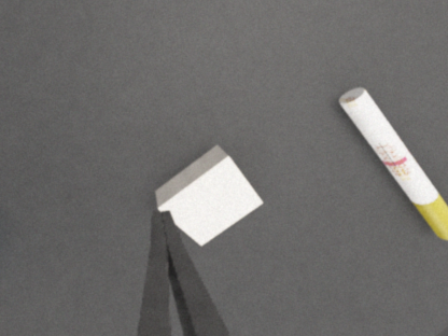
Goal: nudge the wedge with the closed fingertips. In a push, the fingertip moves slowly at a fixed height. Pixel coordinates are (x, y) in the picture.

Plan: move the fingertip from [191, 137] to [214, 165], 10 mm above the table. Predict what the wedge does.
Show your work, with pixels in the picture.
In the picture, it goes mostly down.
The center of mass is at [205, 194].
The push's line passes right of the center of mass.
Pushing down, right of the center of mass, turns it clockwise.
Answer: It slides, and turns clockwise by about 20° (seen from above).
